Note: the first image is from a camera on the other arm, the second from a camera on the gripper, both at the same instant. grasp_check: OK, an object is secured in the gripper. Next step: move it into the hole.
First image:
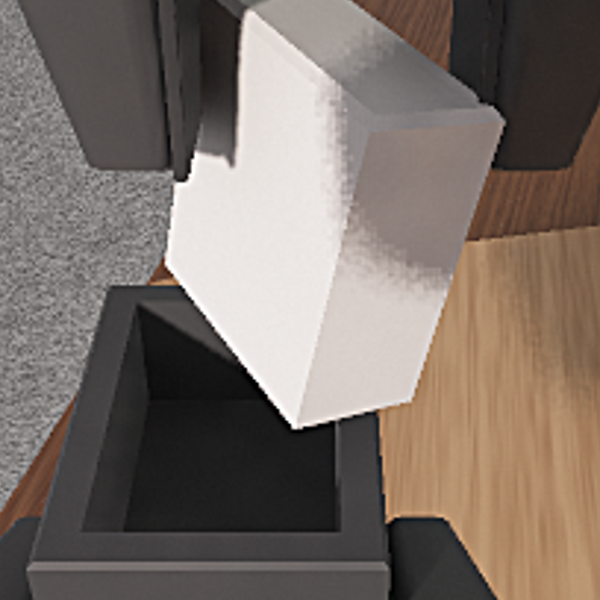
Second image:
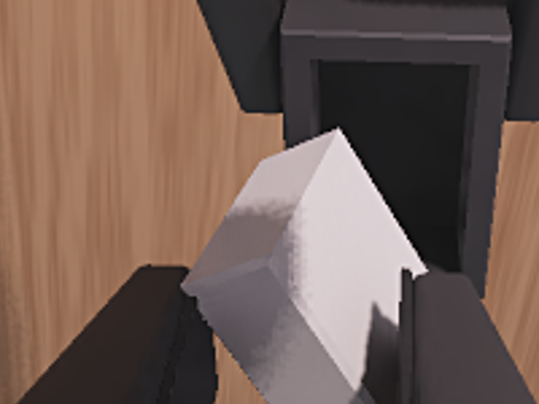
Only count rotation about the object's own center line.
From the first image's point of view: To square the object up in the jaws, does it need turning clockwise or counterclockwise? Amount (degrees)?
clockwise, 31°
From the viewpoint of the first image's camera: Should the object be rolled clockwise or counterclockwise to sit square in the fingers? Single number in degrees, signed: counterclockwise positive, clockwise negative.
-31
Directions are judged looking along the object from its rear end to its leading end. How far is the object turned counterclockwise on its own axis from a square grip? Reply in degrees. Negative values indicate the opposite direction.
31
